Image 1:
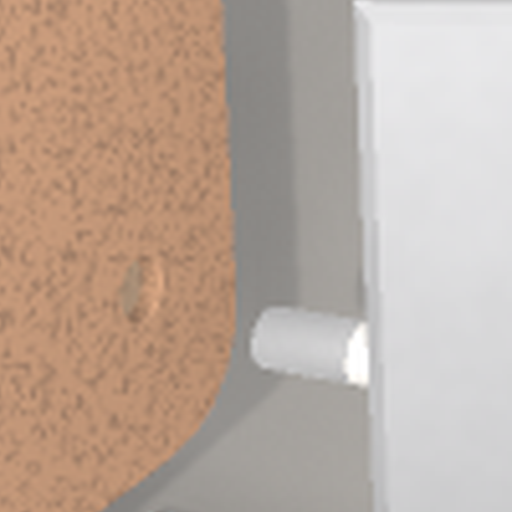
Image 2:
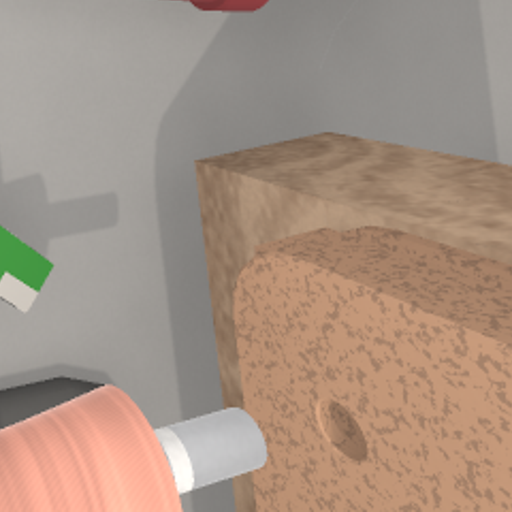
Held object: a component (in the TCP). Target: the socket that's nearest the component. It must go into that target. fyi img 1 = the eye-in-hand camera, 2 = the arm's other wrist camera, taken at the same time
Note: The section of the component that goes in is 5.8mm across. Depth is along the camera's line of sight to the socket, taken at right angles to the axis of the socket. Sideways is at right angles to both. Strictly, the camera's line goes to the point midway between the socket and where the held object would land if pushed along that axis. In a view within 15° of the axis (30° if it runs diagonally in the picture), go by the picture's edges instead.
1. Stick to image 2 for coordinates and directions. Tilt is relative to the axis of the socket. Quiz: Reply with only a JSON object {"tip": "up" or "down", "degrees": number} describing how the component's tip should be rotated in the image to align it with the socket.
{"tip": "up", "degrees": 2}
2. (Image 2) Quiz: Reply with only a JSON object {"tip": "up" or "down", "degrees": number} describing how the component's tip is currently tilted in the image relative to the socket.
{"tip": "down", "degrees": 2}
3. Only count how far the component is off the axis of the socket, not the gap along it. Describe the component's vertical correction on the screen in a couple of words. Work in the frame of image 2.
Move it down
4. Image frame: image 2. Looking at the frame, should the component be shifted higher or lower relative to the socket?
Lower
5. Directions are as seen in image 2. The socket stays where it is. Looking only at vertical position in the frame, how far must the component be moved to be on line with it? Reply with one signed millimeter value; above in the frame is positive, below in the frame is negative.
-2.4 mm
